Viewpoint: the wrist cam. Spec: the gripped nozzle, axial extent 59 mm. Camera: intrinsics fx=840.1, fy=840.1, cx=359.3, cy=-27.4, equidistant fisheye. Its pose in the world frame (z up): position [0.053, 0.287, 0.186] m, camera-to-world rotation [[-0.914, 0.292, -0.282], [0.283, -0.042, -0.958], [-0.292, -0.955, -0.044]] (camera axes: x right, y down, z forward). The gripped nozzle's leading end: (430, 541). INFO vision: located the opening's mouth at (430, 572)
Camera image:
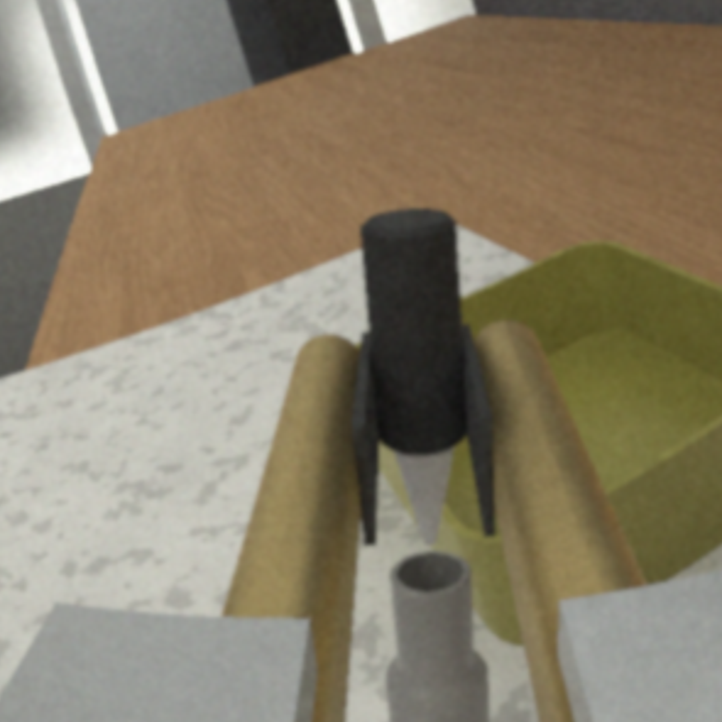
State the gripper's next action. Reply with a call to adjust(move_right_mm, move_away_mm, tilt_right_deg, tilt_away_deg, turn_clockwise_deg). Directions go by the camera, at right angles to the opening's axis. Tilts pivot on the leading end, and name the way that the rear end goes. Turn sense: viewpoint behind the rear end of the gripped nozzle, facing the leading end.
adjust(-0.3, 0.0, 0, 0, 0)
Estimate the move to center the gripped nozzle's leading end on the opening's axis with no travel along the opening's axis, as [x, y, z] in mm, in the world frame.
[0.3, -0.1, 0.1]
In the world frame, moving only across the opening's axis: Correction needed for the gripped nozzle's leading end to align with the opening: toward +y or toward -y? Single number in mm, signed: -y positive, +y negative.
0
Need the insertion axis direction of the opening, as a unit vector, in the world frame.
[0.23, 0.03, -0.97]
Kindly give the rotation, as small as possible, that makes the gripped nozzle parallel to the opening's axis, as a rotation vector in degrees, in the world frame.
[0, 0, 0]
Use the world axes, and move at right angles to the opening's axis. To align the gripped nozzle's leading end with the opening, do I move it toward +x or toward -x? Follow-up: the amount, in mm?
0 mm
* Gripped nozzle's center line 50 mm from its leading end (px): (411, 275)
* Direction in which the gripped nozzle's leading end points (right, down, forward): [0.08, 1.00, -0.05]
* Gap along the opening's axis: 7 mm
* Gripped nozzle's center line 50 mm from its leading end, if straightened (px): (411, 275)
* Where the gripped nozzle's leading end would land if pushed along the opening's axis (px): (431, 572)
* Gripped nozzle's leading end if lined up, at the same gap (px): (428, 541)
